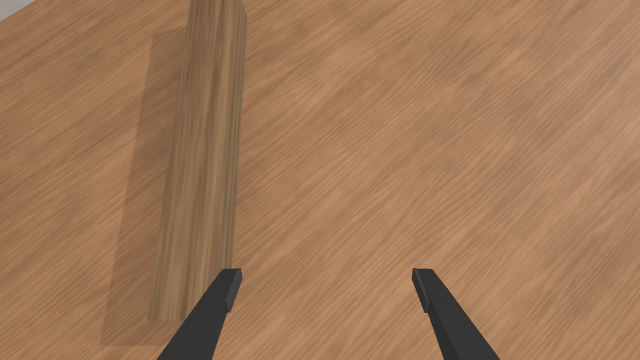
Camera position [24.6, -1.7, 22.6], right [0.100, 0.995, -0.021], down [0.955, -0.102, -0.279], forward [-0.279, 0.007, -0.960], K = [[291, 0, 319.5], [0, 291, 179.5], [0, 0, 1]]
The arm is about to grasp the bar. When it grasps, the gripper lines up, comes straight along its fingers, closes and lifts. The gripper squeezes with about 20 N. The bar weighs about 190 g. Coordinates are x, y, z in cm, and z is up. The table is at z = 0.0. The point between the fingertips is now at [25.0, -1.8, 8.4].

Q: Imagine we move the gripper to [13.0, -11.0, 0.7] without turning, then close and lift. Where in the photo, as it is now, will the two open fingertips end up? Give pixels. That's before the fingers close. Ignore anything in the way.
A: [153, 131] and [247, 130]

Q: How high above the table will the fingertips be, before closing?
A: 0.7 cm

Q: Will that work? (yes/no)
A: yes
